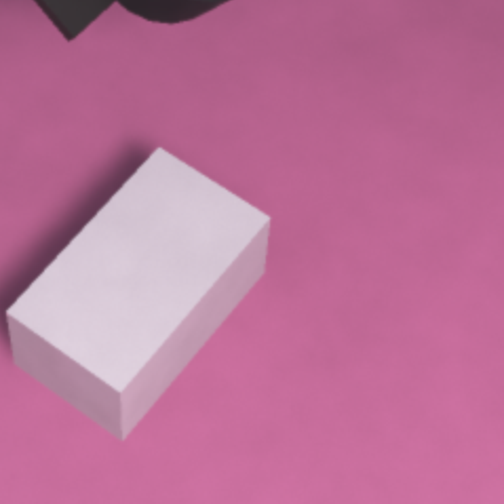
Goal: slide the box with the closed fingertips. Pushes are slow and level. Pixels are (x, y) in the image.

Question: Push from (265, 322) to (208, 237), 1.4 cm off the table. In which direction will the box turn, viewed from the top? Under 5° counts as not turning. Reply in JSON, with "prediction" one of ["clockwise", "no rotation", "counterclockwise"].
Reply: {"prediction": "counterclockwise"}
